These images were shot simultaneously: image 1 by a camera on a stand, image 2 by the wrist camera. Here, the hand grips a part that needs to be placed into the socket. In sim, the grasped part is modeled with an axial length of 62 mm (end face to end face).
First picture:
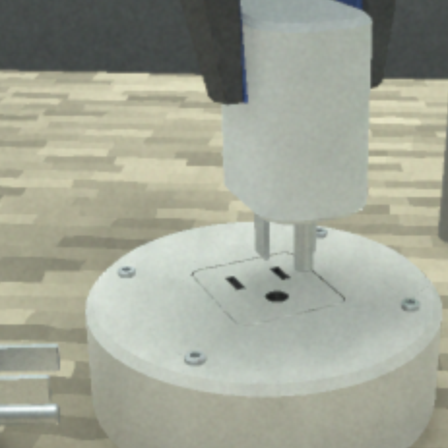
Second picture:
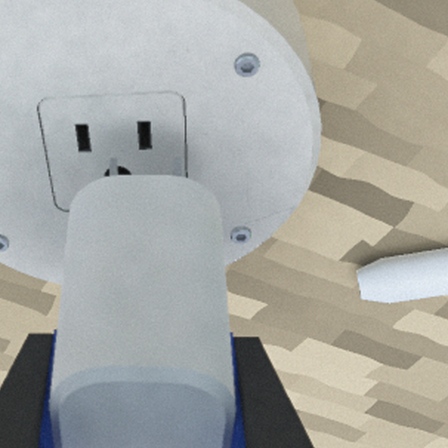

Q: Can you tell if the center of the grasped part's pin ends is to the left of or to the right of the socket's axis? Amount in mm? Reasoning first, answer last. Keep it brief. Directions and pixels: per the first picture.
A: Leading end at (293, 259), socket at (266, 286)
Gap along the axis ≈ 7.4 mm
Pushed straight in, it lands at (293, 286)
Its miss has a component of 26.8 px to the right
Scale that way ≈ 3.98 px/mm
Offset = 26.8 / 3.98 = 6.7 mm
Answer: 6.7 mm right

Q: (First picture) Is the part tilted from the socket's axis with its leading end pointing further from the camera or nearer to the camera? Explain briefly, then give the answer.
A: If it were straight, the part would be seen about 64° from end-on
It's seen about 66° from end-on
Its rear end leans 66 - 64 = 2° further from the camera, so its leading end points nearer to the camera
Answer: Nearer

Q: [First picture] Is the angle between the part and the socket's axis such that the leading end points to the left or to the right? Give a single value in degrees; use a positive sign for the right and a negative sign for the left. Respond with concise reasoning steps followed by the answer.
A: Leading end at (293, 259)
50 mm back along its center line: (293, 61)
If it were straight, that would be at (297, 63)
The difference has a component of 3.7 px to the left
At about 4.37 px/mm, that's 3.7 / 4.37 = 0.8 mm
Its rear end leans asin(0.8 / 50) = 1° that way, so its leading end points to the right
Answer: +1
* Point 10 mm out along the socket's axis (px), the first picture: (266, 250)
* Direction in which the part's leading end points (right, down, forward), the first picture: [0.01, 0.93, 0.37]
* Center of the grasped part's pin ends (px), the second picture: (145, 188)
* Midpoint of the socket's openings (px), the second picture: (115, 155)
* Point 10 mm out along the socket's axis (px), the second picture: (114, 188)
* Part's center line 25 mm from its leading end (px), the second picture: (144, 276)
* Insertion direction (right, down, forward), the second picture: [0.05, -0.74, 0.67]
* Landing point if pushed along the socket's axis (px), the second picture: (145, 164)

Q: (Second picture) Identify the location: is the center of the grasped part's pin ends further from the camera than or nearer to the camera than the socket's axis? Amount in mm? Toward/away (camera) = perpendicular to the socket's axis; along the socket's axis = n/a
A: 2.2 mm further

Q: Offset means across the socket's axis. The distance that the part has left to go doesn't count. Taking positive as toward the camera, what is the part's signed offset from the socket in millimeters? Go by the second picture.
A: -2.2 mm
